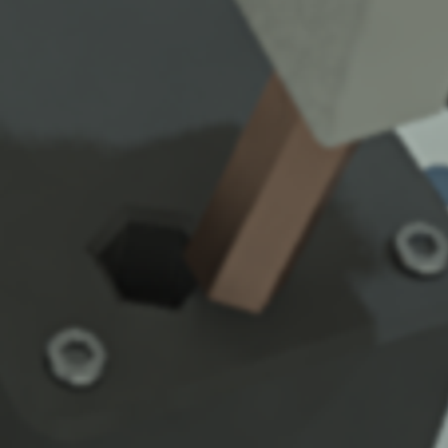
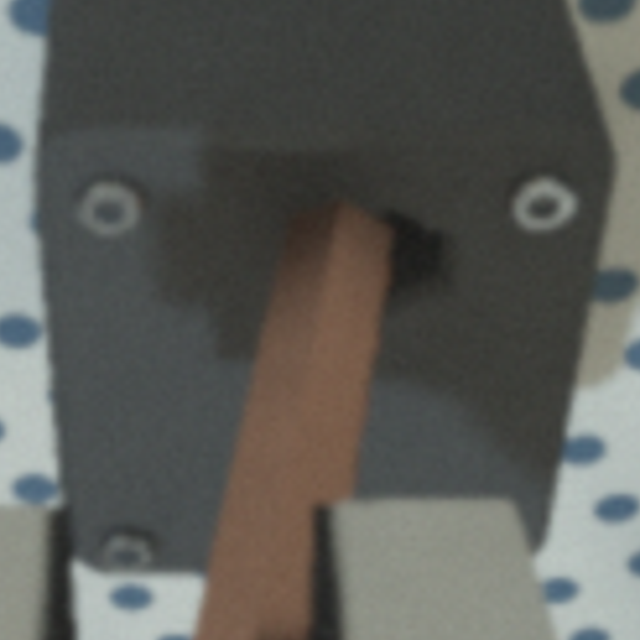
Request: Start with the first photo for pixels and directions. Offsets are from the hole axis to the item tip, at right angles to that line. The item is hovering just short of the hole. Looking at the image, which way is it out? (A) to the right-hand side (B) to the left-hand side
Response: A
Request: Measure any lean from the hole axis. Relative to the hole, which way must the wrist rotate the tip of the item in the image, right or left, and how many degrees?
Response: Right, 10 degrees
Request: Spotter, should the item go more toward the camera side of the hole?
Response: No
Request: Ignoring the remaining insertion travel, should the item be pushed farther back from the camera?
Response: Yes.
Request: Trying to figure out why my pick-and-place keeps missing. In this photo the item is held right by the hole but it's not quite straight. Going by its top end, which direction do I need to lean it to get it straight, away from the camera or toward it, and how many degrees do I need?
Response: Toward the camera, 7°
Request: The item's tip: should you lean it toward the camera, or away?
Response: away
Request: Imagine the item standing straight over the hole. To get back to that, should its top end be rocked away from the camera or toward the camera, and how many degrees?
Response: Toward the camera, 7 degrees.
